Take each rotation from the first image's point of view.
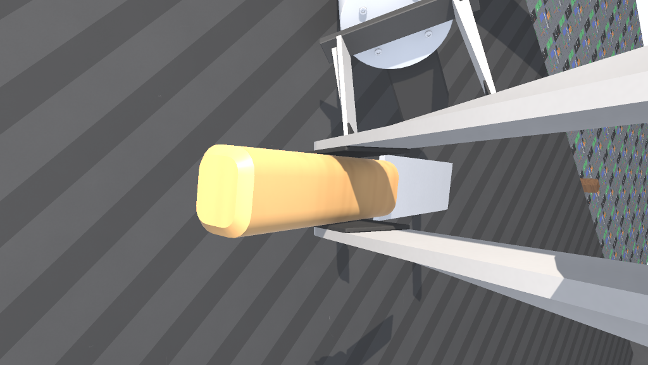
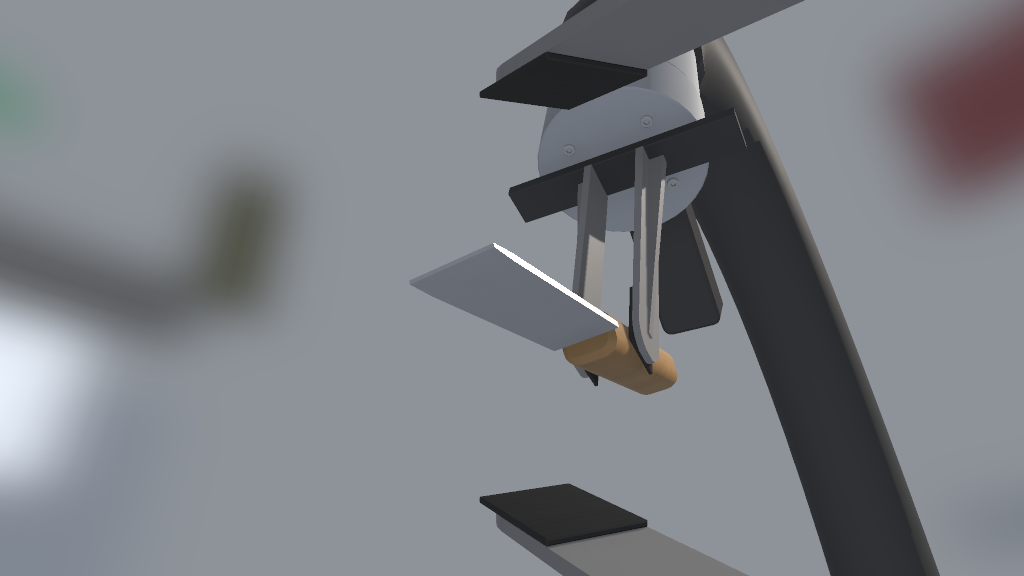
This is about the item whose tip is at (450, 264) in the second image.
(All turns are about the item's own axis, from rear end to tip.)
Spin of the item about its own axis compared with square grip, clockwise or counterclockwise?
clockwise
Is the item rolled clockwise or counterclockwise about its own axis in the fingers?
clockwise
